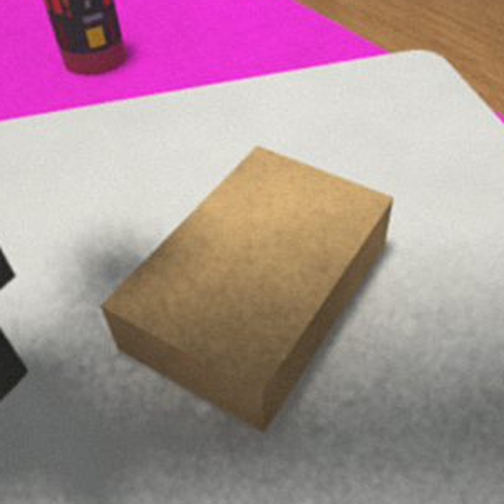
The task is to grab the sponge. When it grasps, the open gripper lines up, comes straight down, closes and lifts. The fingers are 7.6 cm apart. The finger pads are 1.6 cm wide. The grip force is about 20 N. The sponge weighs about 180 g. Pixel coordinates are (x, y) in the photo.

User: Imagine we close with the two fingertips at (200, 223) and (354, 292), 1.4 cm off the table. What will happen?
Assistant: It's held firmly, and lifts cleanly.
